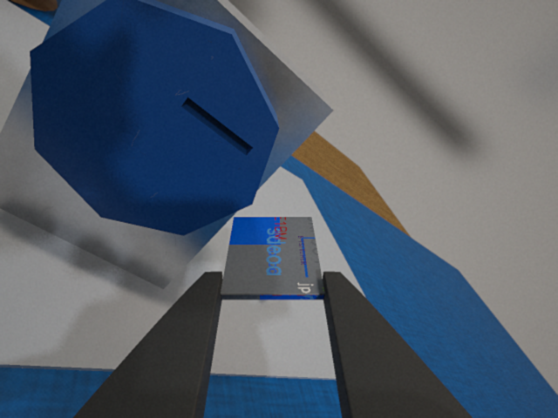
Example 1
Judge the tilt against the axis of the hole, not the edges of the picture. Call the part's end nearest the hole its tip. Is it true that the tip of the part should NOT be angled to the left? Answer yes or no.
no
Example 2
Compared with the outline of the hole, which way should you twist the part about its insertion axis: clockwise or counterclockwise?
Twist it clockwise.
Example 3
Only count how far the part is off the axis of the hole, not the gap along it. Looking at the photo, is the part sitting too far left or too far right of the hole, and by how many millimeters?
Too far right, 18 mm
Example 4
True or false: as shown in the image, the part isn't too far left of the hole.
True
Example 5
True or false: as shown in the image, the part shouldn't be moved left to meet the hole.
False
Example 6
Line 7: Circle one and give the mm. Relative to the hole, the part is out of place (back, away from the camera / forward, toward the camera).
Back, away from the camera, 21 mm
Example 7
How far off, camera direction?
21 mm too far from the camera.
